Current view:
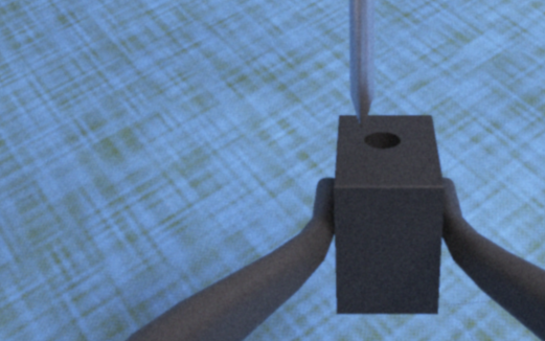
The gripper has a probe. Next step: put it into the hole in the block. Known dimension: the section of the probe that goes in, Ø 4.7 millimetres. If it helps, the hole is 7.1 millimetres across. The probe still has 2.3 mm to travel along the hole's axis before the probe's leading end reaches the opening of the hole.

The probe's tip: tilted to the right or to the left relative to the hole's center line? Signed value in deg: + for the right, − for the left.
0

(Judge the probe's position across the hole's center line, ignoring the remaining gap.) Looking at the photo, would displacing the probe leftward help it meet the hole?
No

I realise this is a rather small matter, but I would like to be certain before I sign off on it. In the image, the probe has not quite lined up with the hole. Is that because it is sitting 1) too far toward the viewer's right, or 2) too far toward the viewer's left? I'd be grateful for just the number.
2

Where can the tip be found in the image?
[362, 127]

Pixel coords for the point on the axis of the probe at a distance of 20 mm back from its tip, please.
[361, 28]

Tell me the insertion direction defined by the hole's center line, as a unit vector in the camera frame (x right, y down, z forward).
[0.00, 0.90, 0.44]

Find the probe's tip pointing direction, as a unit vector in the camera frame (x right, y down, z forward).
[0.00, 0.90, 0.44]

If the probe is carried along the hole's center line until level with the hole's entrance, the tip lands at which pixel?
[362, 137]
